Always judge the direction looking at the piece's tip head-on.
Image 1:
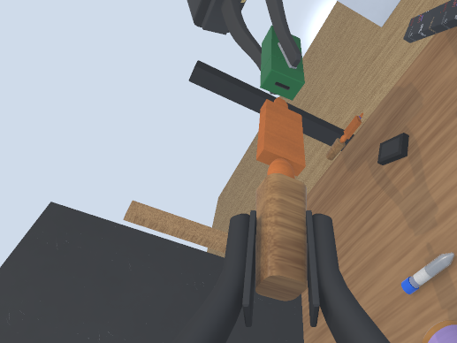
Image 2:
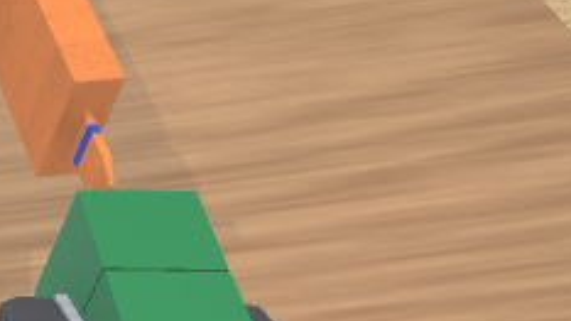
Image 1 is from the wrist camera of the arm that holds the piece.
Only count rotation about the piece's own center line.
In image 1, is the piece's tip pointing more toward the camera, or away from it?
Away

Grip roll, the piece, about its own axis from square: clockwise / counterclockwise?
Counterclockwise

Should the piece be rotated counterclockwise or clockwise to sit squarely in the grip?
Clockwise
